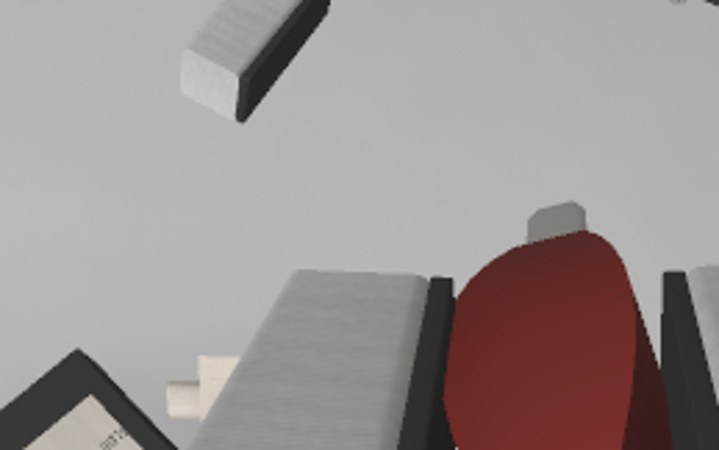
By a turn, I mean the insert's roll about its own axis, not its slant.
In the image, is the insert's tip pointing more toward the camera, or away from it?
away
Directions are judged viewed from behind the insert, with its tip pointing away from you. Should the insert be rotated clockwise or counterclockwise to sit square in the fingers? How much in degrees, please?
clockwise, 15 degrees
